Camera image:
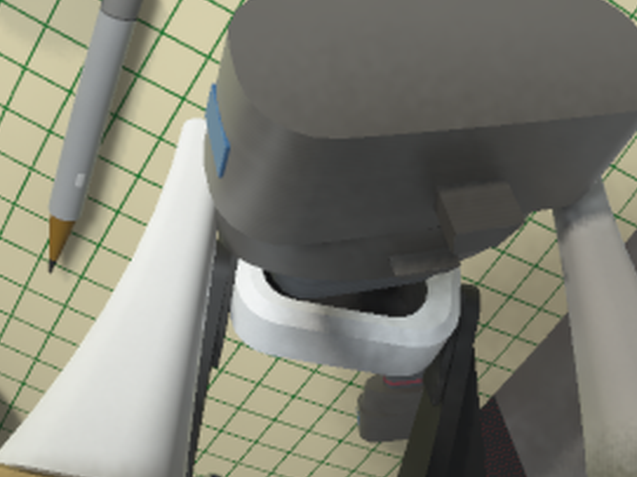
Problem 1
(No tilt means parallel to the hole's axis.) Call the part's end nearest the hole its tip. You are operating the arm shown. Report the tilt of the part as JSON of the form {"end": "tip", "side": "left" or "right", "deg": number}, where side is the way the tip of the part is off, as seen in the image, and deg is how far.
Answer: {"end": "tip", "side": "left", "deg": 4}
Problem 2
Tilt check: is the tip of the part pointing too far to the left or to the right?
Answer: left
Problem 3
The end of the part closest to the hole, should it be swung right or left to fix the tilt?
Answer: It should be swung right.
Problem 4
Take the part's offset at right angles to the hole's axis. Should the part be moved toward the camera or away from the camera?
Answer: away from the camera
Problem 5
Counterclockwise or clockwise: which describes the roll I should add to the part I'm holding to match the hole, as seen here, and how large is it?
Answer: Clockwise, 23°.
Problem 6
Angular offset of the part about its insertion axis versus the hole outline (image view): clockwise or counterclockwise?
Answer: counterclockwise
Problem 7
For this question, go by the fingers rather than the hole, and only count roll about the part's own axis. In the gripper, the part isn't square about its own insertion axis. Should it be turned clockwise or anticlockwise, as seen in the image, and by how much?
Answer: clockwise, 18°
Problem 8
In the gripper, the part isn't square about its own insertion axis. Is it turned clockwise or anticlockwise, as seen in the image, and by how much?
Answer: anticlockwise, 18°
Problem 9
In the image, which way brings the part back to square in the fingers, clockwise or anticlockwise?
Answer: clockwise
